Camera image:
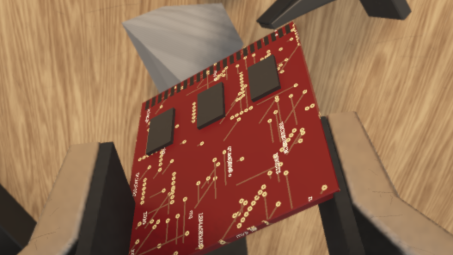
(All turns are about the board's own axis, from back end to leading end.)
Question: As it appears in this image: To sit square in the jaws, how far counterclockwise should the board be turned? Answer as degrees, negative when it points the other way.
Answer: -26
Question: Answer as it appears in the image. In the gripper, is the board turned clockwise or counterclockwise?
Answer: Counterclockwise
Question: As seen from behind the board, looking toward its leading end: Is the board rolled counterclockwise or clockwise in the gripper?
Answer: Counterclockwise
